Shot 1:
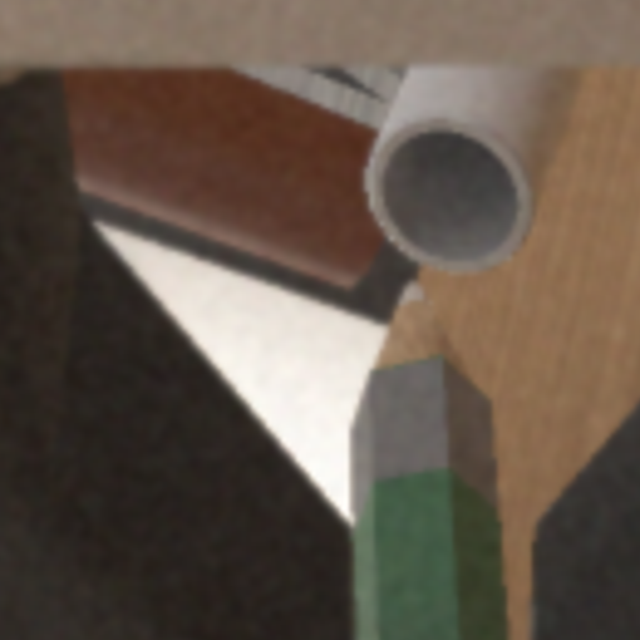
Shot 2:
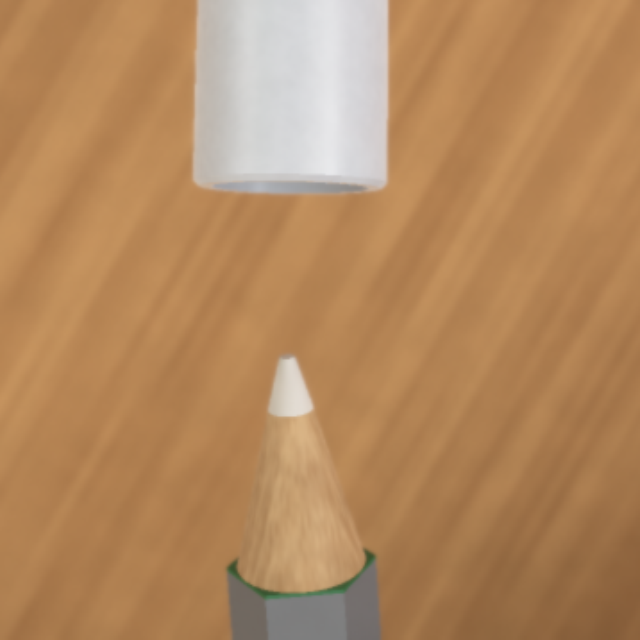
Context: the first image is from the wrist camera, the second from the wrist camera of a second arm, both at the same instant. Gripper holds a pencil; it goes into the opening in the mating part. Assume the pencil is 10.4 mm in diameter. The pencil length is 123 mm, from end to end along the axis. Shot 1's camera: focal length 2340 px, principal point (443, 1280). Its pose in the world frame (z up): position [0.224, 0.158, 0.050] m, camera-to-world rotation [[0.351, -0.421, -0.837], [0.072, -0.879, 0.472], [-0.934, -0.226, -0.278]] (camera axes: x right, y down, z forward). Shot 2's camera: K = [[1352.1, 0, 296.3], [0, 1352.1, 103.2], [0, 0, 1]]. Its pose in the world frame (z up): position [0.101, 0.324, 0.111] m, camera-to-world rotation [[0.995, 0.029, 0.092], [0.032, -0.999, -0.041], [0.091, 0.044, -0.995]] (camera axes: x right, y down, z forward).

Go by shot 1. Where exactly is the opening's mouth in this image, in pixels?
(449, 197)
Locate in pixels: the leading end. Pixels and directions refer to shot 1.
(413, 288)
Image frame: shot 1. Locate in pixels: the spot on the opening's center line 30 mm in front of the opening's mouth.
(348, 449)
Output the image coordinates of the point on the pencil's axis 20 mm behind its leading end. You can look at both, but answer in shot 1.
(422, 466)
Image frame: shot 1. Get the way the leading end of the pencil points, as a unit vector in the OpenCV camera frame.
[-0.04, -0.84, 0.53]
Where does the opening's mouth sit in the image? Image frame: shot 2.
(289, 187)
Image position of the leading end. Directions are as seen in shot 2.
(287, 356)
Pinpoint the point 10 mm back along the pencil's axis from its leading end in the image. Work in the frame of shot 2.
(296, 497)
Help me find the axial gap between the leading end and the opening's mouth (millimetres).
11.4 mm
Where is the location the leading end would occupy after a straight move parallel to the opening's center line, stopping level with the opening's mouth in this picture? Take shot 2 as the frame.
(289, 187)
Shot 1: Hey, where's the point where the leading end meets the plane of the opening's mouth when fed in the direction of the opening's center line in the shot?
(449, 197)
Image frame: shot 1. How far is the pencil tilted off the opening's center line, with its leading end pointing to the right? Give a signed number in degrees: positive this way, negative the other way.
-14.8
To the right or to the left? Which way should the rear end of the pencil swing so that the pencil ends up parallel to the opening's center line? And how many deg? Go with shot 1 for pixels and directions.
left, 14.8 degrees
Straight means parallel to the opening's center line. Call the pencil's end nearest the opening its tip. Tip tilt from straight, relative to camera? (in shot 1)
5.9° away from the camera.
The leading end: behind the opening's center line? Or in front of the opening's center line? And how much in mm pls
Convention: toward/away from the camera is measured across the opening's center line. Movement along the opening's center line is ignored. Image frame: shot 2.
0.0 mm
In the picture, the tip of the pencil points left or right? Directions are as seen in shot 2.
left
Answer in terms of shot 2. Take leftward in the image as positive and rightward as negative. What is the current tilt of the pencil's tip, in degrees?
4.7°
